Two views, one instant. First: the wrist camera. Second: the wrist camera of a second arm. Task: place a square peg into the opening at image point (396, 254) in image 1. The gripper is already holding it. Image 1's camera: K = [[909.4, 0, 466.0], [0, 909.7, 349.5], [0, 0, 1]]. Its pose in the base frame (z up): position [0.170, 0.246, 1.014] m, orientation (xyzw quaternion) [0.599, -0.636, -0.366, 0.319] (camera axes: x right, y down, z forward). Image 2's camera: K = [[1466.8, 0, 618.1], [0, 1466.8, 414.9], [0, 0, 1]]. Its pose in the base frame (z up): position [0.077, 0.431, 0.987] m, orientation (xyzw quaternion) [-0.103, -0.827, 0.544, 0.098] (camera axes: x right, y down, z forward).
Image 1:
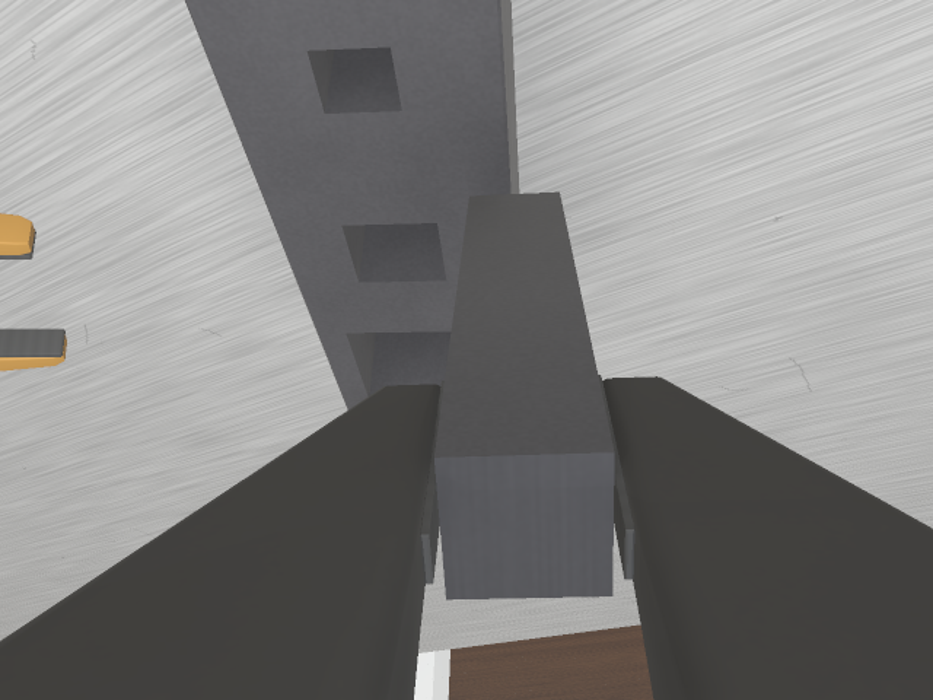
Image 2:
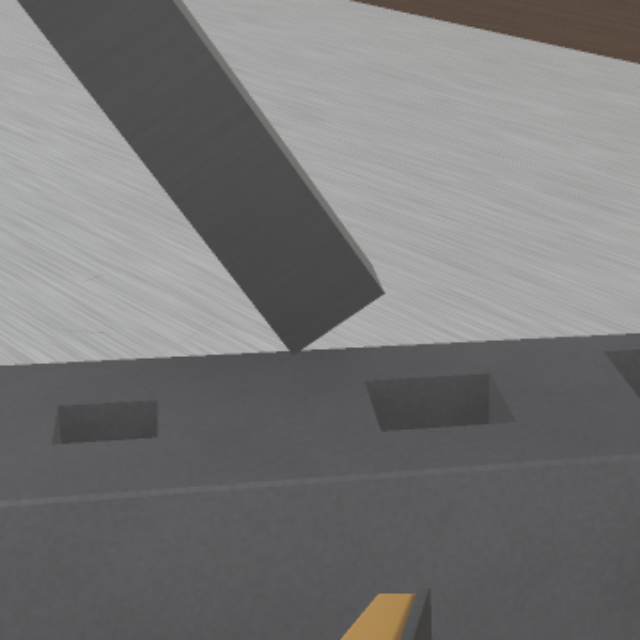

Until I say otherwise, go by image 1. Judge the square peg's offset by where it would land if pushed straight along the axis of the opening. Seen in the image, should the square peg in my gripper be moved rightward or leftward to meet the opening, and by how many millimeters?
Leftward, 19.2 mm
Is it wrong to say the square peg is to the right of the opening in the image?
No
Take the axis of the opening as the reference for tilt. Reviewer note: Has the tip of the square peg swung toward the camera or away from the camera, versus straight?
The tip has swung 33° away from the camera.
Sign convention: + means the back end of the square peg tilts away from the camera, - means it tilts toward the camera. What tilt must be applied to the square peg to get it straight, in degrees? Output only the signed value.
+33
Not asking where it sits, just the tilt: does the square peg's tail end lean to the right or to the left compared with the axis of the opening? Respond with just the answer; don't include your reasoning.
Left
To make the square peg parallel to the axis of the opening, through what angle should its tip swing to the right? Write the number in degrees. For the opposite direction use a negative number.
-2
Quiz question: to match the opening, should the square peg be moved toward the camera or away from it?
Away from it
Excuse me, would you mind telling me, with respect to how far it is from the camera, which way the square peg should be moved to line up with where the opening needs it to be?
Farther from the camera
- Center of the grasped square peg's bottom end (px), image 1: (515, 237)
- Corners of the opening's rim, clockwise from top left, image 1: (341, 225), (437, 223), (446, 280), (358, 282)
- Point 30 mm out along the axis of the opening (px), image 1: (381, 411)
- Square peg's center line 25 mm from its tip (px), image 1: (518, 296)
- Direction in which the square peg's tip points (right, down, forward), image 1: [0.04, -0.42, 0.91]
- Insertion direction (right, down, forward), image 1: [0.03, -0.85, 0.53]
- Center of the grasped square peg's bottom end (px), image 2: (333, 308)
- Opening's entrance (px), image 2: (438, 400)
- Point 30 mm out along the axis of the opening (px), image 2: (438, 151)
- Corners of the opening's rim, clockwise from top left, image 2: (363, 380), (489, 373), (516, 422), (381, 431)
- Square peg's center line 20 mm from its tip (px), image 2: (238, 181)
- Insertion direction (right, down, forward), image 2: [-0.05, 0.92, 0.39]
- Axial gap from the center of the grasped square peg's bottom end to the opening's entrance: 5.1 mm
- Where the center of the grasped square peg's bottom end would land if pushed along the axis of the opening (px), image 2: (334, 345)
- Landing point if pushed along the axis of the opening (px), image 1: (516, 212)
